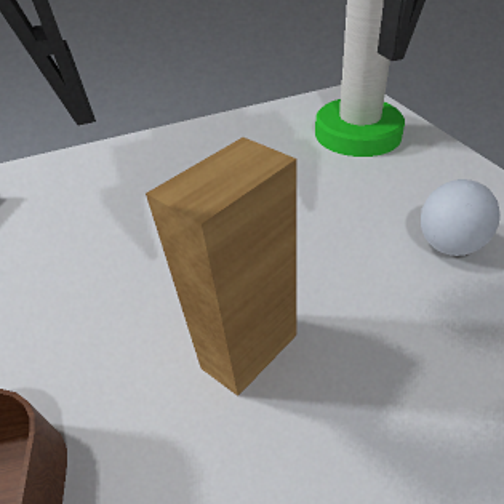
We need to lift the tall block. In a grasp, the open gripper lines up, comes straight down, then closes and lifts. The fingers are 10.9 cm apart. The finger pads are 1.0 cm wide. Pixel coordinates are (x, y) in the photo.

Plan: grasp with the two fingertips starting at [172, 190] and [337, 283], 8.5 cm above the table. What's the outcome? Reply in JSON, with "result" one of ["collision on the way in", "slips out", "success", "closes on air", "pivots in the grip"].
{"result": "success"}
